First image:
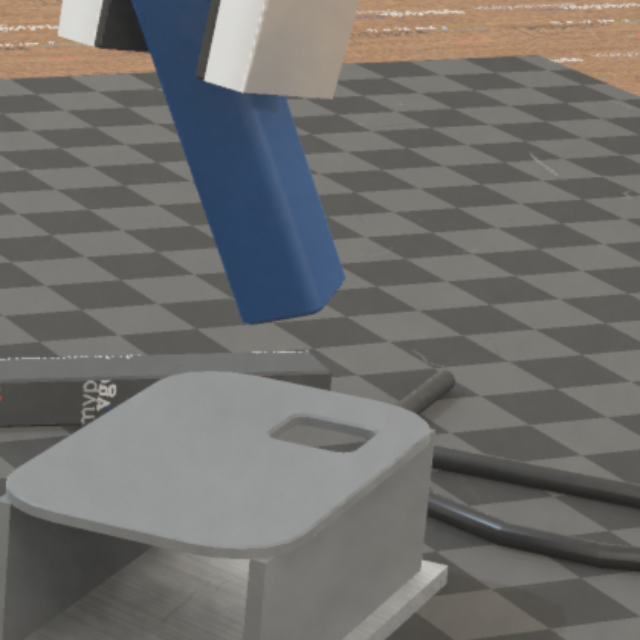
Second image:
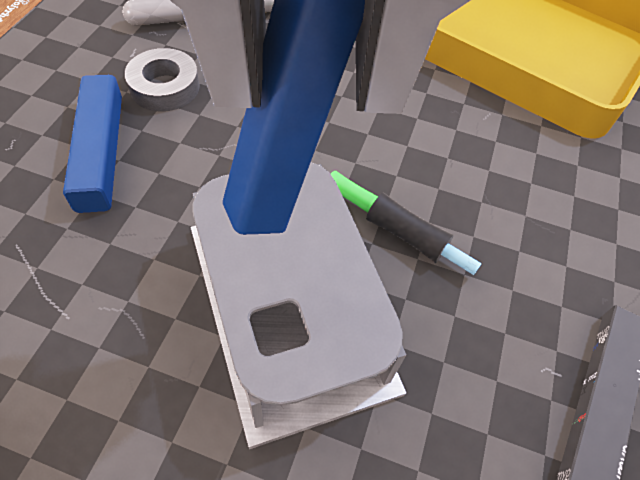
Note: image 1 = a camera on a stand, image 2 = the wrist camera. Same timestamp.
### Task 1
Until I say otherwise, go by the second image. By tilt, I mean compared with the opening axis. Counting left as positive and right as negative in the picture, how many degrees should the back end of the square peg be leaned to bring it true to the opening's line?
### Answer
16°
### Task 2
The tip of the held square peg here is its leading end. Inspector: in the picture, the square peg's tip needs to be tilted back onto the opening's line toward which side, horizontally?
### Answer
Right
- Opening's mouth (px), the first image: (322, 432)
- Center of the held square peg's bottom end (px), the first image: (295, 303)
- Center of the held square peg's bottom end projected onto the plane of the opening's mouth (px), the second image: (257, 269)
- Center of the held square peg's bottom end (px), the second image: (253, 217)
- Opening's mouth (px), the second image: (278, 326)
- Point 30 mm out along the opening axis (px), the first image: (337, 276)
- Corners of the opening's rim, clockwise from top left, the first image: (264, 435), (298, 412), (380, 429), (348, 453)
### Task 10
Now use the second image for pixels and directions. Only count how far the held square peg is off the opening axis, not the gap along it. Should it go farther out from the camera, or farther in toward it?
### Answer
Farther in toward the camera, 21.4 mm.
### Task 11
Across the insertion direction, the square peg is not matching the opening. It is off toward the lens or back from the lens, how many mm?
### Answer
Back from the lens, 21.4 mm.
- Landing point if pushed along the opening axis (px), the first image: (280, 467)
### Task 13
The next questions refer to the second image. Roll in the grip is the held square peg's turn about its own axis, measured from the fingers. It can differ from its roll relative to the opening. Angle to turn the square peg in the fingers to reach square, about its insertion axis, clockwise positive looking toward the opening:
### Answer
+24°
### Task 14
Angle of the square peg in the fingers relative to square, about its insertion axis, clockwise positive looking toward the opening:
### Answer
-24°
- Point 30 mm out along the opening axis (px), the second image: (278, 282)
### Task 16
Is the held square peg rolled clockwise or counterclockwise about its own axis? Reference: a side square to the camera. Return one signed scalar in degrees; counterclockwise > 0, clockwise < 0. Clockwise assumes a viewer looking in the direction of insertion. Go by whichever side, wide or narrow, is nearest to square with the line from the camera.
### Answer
29
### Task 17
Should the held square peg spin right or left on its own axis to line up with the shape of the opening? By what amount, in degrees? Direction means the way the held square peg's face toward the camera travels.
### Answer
Left, 2°
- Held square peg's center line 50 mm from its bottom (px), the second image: (303, 55)
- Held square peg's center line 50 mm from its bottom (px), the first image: (206, 40)
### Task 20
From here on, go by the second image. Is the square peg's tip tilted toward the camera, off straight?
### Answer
Yes.
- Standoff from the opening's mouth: 30.6 mm
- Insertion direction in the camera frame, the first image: [-0.06, 0.95, 0.32]
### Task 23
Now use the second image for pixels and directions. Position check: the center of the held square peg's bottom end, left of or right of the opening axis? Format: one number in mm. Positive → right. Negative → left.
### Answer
-6.0
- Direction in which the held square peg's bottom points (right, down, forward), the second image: [-0.31, 0.73, 0.61]
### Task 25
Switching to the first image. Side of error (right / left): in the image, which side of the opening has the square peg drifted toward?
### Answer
Left
